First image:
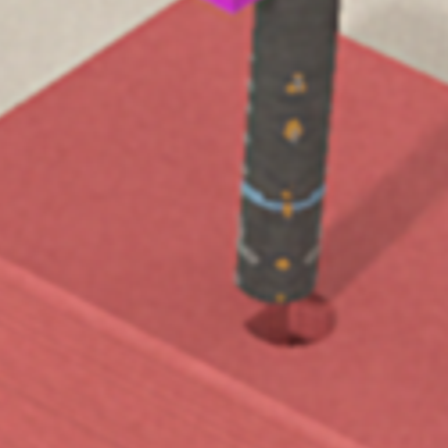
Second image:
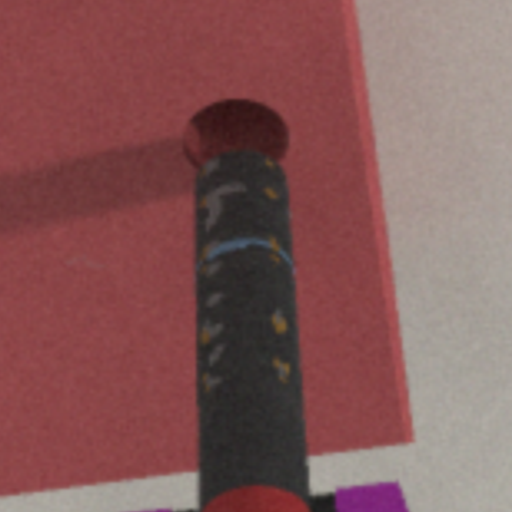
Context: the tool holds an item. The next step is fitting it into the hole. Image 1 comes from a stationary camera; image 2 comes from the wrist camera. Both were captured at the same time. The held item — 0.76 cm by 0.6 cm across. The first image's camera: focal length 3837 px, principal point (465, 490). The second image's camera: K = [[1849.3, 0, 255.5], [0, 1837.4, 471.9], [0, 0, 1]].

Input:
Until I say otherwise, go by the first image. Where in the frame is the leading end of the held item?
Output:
(275, 277)
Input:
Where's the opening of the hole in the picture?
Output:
(290, 317)
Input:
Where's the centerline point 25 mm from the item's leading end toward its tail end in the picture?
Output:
(292, 53)
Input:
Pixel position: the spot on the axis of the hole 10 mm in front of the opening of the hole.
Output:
(292, 229)
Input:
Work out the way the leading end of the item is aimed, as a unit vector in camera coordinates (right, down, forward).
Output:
[-0.09, 0.73, 0.68]
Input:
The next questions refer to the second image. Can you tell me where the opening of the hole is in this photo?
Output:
(235, 141)
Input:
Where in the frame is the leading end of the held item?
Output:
(241, 187)
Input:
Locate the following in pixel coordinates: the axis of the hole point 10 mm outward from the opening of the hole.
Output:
(240, 225)
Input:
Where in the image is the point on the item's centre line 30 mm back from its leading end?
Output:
(252, 457)
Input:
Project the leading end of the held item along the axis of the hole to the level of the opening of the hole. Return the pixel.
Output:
(239, 157)
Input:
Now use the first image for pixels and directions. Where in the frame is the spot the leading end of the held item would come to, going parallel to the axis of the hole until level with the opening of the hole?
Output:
(274, 309)
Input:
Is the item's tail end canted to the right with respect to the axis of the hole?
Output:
yes
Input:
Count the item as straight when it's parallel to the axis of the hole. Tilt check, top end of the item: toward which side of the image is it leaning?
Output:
Right
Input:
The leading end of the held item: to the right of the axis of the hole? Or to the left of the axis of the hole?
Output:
left
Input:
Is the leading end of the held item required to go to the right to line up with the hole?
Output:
yes
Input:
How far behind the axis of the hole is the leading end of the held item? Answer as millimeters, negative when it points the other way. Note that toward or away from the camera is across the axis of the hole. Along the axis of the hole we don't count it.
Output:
+1
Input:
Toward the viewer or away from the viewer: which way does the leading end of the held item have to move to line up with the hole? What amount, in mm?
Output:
toward, 1 mm
